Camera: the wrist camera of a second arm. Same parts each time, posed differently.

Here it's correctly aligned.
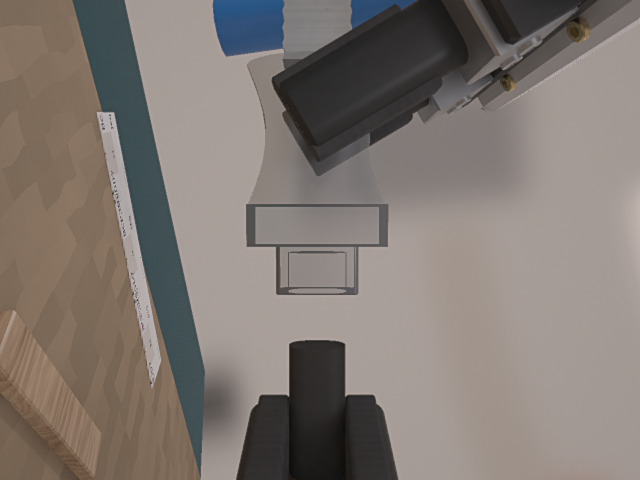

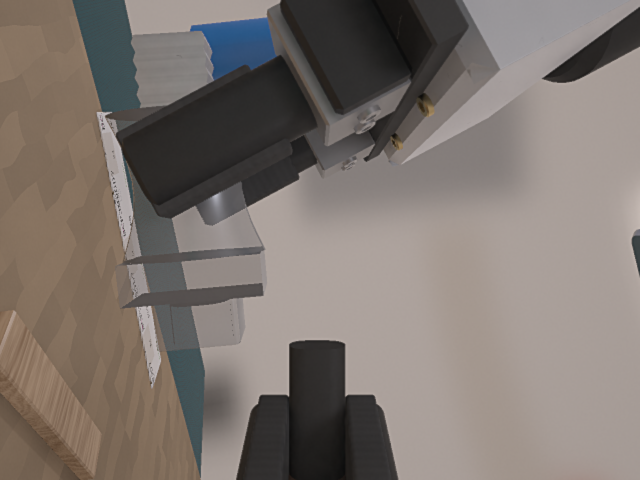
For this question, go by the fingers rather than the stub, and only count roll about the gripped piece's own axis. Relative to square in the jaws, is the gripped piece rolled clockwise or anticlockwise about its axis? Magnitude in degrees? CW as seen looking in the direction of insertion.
2.7 degrees anticlockwise
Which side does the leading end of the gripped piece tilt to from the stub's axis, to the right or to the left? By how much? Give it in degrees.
4.9 degrees right
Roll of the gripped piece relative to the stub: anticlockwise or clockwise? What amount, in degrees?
3.1 degrees anticlockwise
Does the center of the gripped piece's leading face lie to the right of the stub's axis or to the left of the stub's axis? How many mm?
28 mm left
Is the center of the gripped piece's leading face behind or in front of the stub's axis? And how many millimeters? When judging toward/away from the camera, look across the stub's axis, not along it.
4 mm behind
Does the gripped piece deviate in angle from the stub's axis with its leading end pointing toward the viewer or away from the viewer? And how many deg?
3.7 degrees away
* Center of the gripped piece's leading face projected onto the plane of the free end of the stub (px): (204, 344)
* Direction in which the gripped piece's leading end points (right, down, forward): [0.08, 0.99, 0.10]
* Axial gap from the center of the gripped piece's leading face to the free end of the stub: 1 mm

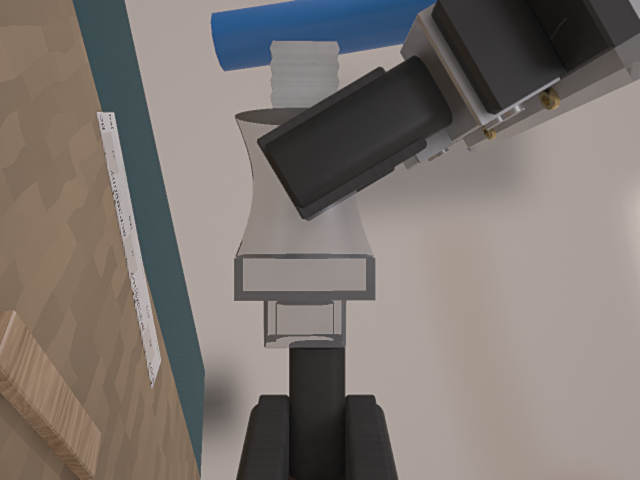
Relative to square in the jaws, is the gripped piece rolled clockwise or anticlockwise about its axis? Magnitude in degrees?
1.9 degrees anticlockwise
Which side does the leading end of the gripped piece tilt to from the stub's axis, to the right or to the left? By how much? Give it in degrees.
0.0 degrees
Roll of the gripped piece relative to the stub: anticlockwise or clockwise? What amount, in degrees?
1.9 degrees anticlockwise
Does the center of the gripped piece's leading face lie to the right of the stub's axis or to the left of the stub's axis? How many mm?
3 mm left
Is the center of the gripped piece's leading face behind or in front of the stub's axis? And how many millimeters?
0 mm
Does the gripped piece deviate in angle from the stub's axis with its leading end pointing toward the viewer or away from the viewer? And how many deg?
0.0 degrees
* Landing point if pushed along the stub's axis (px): (304, 344)
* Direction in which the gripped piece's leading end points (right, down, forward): [0.00, 1.00, 0.02]
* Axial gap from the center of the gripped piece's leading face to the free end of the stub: 1 mm

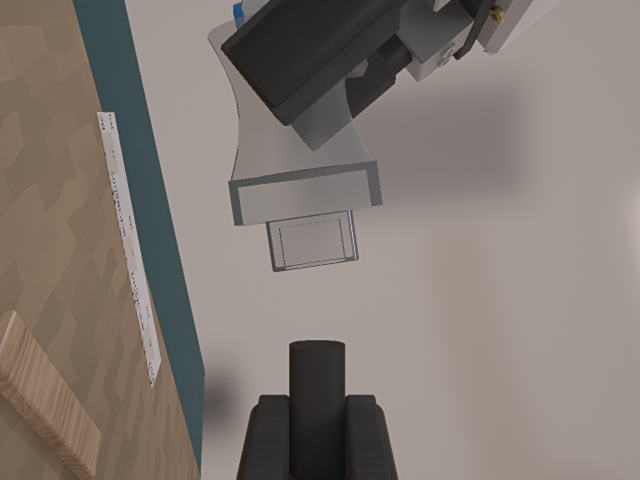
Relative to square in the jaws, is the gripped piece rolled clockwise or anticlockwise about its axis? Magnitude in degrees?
10.7 degrees anticlockwise
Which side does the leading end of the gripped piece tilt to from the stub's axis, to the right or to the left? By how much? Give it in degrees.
8.2 degrees right
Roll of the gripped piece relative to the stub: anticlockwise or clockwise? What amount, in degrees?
2.1 degrees anticlockwise
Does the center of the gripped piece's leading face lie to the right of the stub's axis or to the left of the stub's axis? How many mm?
0 mm
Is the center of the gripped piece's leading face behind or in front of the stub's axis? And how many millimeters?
6 mm in front
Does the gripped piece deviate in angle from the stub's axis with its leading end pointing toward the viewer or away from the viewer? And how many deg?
0.1 degrees toward
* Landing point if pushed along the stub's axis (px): (315, 350)
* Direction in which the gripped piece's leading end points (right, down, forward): [0.14, 0.99, 0.02]
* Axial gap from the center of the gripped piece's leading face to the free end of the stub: 20 mm

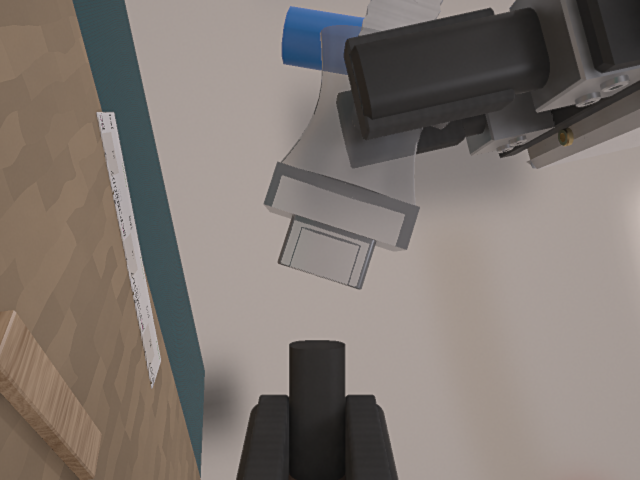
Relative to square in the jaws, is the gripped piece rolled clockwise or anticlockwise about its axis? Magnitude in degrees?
0.0 degrees
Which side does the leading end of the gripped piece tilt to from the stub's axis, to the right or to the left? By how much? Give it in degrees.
17.7 degrees left
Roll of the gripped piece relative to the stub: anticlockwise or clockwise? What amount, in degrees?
0.0 degrees
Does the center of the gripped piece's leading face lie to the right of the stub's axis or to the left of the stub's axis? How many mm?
0 mm
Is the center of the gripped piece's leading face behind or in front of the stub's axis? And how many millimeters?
7 mm in front
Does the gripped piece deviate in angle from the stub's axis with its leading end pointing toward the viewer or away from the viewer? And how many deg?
4.9 degrees toward
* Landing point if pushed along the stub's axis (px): (318, 352)
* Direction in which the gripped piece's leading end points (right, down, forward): [-0.30, 0.95, -0.06]
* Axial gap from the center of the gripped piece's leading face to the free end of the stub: 18 mm

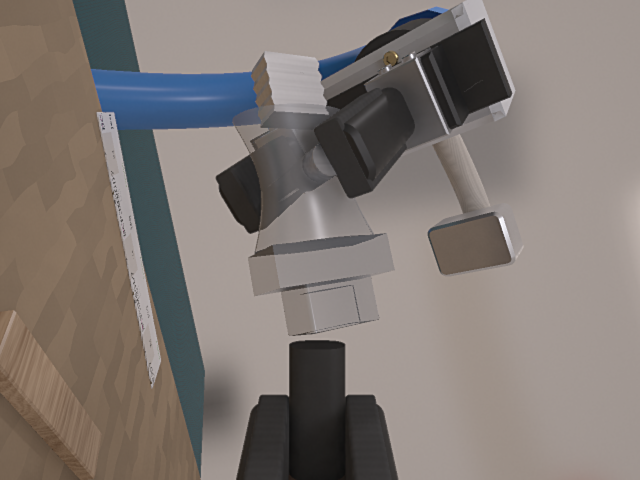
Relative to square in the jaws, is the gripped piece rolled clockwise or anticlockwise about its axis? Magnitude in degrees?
23.4 degrees clockwise
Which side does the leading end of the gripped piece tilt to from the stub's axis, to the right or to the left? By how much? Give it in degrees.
10.8 degrees right
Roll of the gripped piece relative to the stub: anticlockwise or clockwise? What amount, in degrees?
30.0 degrees anticlockwise
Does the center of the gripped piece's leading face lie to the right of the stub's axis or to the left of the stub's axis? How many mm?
4 mm right
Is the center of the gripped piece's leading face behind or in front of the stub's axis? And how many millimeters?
0 mm
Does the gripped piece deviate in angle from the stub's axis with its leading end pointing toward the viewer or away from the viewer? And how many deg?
10.2 degrees toward
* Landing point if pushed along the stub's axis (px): (333, 344)
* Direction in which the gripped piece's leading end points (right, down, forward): [0.18, 0.97, -0.15]
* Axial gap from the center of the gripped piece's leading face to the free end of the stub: 4 mm

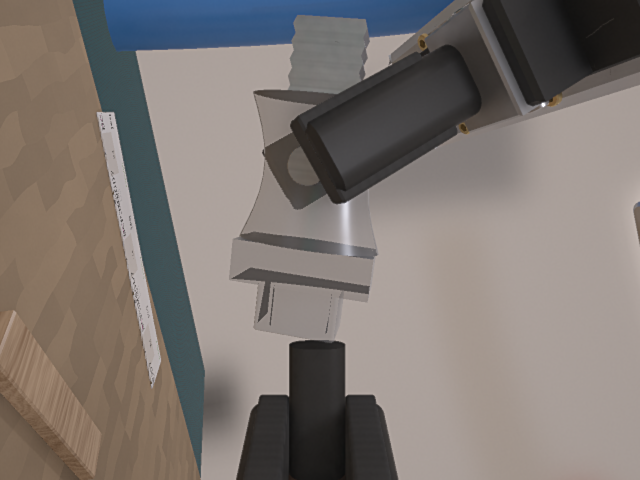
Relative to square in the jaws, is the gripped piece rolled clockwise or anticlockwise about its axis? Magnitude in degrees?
25.2 degrees clockwise
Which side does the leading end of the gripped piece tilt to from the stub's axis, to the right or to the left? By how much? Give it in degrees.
6.6 degrees left
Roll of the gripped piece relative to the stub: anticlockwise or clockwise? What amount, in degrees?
9.5 degrees clockwise
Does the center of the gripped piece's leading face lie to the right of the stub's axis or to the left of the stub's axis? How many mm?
5 mm left
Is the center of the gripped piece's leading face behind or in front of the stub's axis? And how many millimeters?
0 mm
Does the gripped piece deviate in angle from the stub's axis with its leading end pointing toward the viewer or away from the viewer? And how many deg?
6.9 degrees away
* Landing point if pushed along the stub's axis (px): (298, 344)
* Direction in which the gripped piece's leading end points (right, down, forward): [-0.12, 0.98, 0.14]
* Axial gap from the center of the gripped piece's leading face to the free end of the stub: 4 mm
